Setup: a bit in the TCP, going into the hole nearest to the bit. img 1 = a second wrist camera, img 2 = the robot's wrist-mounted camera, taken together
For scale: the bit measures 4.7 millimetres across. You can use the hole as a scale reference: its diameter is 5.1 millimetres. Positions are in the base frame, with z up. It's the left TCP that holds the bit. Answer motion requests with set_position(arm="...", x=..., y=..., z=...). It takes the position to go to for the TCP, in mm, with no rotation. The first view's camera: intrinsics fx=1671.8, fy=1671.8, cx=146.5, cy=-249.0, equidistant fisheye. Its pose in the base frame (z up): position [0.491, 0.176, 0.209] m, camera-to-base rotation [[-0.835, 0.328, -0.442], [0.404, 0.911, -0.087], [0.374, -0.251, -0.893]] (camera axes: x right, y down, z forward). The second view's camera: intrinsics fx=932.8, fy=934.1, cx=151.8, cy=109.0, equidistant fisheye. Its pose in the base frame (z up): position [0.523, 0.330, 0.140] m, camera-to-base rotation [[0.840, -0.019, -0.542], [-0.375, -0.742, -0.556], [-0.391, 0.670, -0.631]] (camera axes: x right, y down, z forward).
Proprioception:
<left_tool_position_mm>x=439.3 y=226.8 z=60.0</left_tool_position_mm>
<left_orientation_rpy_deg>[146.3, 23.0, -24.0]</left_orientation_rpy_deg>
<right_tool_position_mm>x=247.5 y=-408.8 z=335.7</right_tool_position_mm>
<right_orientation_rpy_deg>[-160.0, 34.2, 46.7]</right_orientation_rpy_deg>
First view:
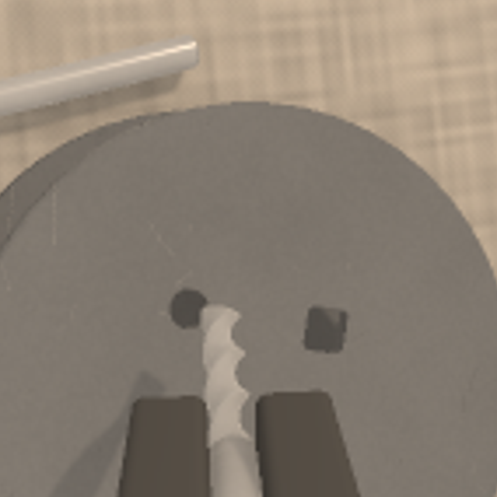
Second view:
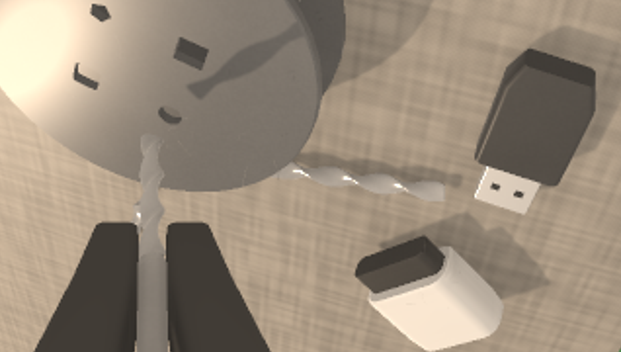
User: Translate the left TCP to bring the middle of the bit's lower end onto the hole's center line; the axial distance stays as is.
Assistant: set_position(arm="left", x=439.8, y=226.3, z=60.0)

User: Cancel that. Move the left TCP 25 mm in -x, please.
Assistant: set_position(arm="left", x=414.3, y=226.8, z=60.0)
